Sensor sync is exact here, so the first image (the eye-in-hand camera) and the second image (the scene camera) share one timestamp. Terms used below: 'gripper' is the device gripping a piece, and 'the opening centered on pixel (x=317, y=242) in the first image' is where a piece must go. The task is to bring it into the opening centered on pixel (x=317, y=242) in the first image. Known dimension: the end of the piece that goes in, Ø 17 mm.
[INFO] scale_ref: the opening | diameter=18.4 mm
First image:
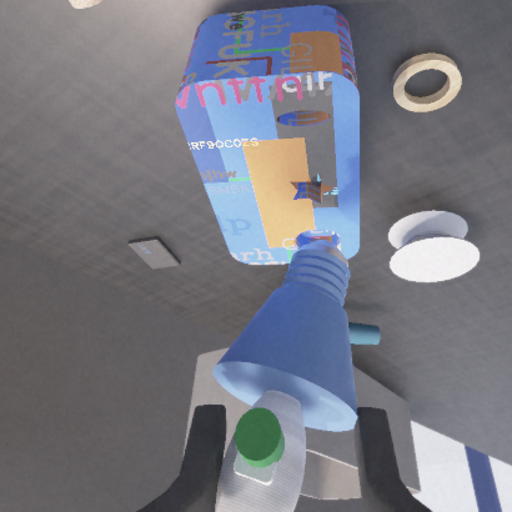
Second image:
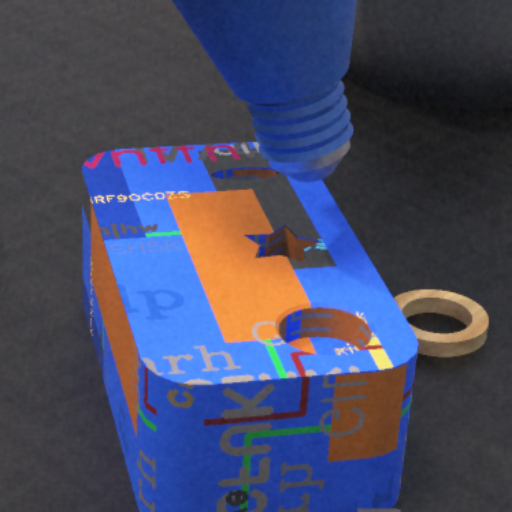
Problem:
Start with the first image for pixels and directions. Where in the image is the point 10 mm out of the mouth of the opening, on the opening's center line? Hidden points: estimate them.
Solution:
(318, 264)
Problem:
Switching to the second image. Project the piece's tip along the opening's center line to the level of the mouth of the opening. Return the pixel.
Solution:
(307, 256)
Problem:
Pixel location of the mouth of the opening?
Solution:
(325, 328)
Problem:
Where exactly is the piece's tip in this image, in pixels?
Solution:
(313, 172)
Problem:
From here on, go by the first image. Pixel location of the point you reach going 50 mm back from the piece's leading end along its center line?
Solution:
(280, 408)
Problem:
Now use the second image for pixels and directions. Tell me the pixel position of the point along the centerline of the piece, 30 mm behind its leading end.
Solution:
(281, 38)
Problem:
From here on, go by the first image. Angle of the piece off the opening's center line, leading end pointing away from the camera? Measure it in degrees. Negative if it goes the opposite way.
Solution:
+2.5
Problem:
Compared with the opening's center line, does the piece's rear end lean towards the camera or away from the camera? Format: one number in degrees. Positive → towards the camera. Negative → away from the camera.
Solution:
+2.5
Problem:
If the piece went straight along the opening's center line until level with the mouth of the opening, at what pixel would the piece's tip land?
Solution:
(323, 199)
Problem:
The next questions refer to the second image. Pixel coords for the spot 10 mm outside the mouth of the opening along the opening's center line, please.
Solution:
(329, 284)
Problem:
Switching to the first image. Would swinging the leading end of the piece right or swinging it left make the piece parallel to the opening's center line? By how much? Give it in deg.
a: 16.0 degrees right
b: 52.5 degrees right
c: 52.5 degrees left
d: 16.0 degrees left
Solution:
d
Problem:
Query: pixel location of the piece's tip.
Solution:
(326, 247)
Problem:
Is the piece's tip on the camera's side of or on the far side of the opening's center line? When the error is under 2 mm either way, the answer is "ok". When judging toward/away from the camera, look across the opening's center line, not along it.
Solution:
Camera's side
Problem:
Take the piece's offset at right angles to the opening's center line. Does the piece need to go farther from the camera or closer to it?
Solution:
Farther from the camera, by 28.9 mm.
